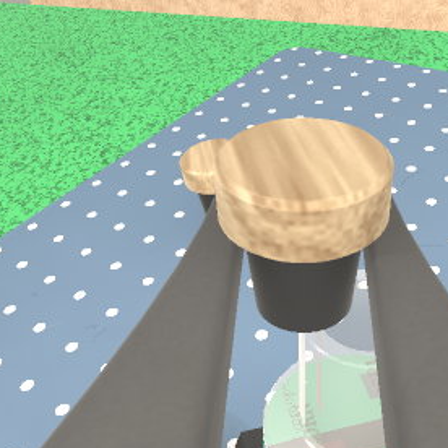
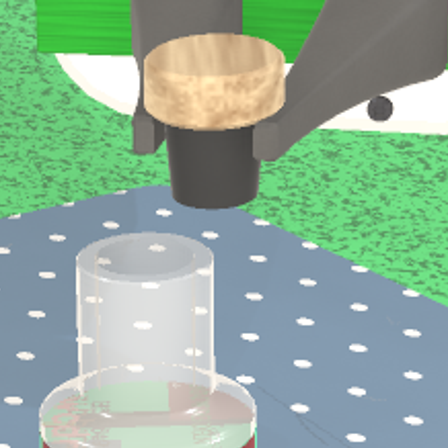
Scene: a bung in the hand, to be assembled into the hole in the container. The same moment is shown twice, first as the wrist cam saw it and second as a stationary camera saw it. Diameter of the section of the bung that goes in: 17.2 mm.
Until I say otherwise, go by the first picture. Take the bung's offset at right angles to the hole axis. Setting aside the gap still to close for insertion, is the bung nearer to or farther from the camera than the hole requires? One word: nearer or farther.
nearer

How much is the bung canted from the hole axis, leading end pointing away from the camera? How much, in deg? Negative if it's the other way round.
-1
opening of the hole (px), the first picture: [367, 313]
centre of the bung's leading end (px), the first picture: [303, 297]
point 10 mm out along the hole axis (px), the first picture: [371, 270]
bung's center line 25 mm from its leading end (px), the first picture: [303, 158]
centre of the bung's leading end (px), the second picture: [214, 193]
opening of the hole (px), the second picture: [144, 256]
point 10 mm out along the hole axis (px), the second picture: [143, 203]
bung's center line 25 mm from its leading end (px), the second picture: [213, 57]
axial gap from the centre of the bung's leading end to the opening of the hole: 10.2 mm
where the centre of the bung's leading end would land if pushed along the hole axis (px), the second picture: [215, 246]
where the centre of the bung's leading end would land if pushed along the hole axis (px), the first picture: [303, 342]
